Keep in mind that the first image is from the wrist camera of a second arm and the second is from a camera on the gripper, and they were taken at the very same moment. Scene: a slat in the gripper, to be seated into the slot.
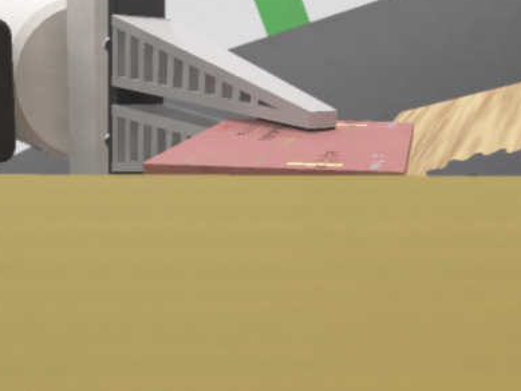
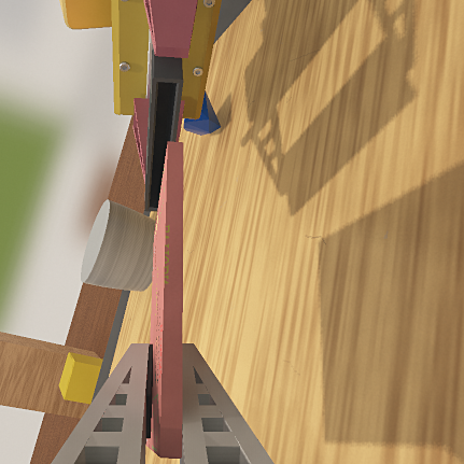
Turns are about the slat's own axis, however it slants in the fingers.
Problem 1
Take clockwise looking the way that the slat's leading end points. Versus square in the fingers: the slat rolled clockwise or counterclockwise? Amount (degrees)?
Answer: 4 degrees clockwise
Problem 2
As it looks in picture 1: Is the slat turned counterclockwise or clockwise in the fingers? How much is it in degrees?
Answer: 4 degrees counterclockwise
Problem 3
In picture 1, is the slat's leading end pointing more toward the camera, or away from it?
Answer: toward
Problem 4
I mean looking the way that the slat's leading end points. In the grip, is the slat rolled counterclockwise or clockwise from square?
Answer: clockwise
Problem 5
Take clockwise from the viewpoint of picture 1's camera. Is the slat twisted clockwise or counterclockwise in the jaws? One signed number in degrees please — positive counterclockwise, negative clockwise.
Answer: 4
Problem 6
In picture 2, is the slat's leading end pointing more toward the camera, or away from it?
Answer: away
